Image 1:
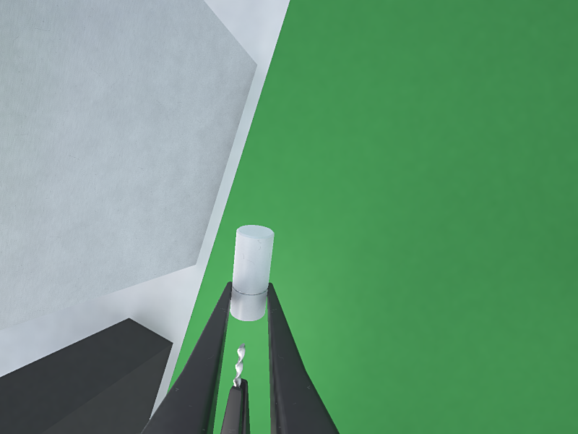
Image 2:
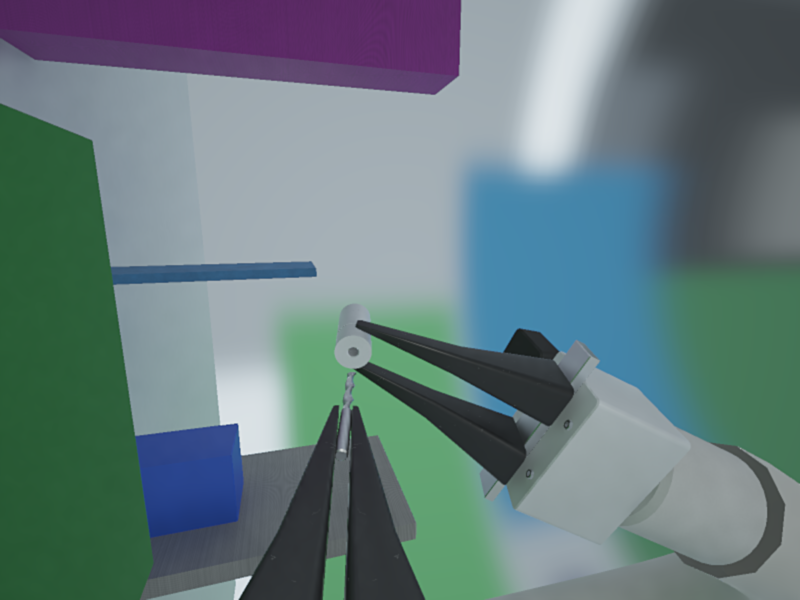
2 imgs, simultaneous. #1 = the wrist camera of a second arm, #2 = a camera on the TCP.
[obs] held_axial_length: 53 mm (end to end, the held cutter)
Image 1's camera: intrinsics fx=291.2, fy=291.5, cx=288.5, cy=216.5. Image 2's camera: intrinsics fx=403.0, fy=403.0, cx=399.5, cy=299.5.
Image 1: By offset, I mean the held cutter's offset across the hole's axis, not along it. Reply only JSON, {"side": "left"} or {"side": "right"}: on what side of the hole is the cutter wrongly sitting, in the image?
{"side": "left"}
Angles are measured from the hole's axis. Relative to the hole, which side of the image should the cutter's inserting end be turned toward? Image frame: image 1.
Left
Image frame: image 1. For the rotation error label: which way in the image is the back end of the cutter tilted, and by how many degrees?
Left, 1.9°
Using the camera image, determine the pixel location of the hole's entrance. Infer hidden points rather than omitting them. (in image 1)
(247, 310)
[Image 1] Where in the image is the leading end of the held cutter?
(242, 345)
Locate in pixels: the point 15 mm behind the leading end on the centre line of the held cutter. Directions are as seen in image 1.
(239, 367)
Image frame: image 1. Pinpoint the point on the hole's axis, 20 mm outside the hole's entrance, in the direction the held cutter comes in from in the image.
(244, 343)
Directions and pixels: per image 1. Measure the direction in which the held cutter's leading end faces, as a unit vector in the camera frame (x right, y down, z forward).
[0.16, -0.93, -0.32]
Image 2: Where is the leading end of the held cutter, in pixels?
(351, 373)
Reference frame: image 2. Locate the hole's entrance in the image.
(353, 352)
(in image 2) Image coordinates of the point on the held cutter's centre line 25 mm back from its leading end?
(347, 405)
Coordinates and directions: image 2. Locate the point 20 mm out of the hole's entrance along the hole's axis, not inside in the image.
(352, 373)
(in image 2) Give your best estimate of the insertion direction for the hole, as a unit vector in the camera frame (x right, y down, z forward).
[-0.09, -0.35, 0.93]
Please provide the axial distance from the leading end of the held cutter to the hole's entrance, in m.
0.0223
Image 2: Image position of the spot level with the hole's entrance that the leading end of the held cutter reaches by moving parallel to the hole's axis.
(352, 349)
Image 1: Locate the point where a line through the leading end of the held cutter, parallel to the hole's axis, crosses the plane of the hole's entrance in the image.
(245, 309)
